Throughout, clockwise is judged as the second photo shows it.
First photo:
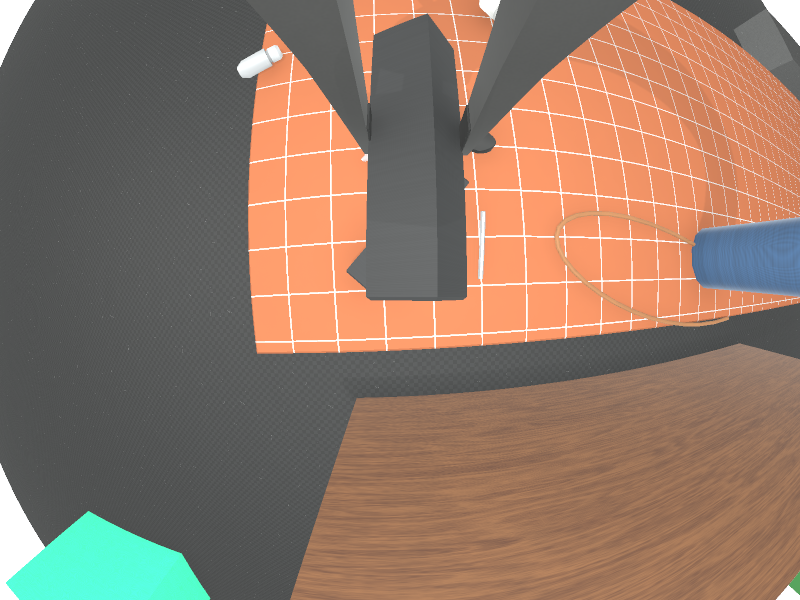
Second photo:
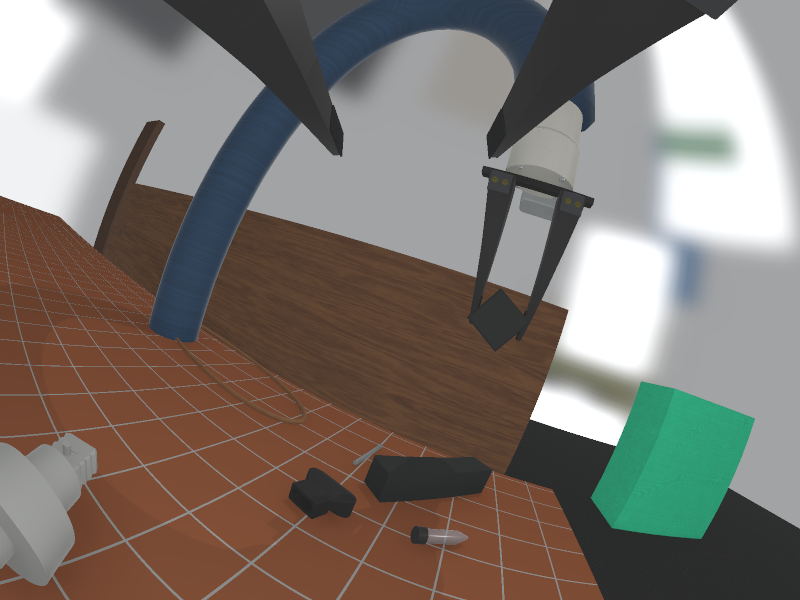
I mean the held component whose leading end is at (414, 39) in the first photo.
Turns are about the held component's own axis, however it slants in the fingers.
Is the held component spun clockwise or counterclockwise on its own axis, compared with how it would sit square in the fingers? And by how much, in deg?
Clockwise, 31°

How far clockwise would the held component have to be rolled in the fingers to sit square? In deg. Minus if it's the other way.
-31

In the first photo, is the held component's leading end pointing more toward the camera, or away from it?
Away
